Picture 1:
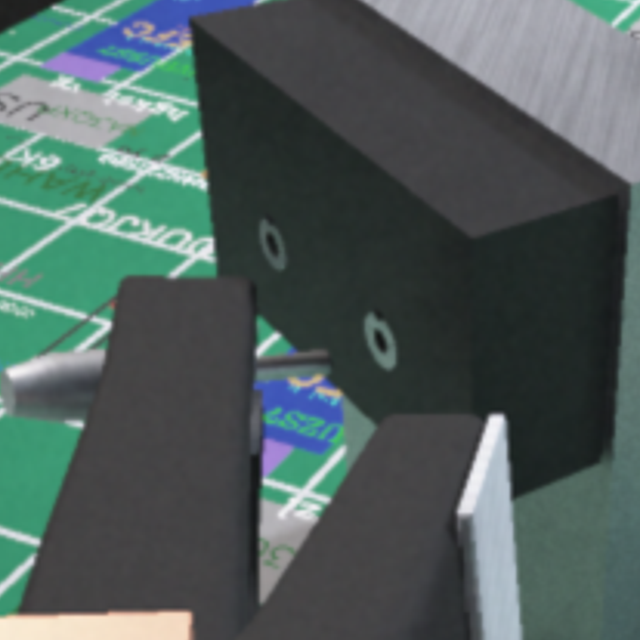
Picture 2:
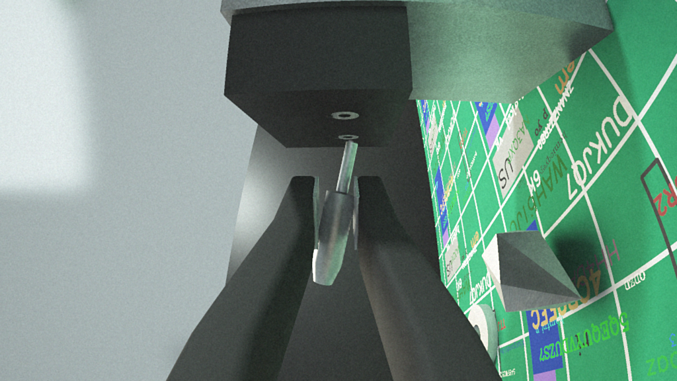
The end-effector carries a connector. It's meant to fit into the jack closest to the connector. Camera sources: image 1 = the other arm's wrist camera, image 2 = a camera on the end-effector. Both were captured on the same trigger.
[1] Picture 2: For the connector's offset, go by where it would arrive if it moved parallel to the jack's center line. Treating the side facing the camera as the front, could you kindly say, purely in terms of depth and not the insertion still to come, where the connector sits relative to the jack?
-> Behind it
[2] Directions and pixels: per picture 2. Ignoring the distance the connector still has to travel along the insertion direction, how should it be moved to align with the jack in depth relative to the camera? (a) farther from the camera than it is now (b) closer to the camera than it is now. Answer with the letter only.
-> b
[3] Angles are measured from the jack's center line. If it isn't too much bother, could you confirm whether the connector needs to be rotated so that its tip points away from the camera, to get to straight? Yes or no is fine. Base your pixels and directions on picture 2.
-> Yes
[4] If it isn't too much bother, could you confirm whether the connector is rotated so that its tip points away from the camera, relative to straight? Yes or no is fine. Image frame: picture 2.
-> No
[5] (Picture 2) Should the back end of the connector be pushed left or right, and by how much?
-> Right, 12°
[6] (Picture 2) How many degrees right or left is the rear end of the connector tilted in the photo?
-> 12° left.
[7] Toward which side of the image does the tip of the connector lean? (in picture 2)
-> Right
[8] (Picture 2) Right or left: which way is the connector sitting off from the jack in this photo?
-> right
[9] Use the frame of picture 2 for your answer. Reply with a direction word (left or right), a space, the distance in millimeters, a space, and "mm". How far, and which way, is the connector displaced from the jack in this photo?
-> right 3 mm
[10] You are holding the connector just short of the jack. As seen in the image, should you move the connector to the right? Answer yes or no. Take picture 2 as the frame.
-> No
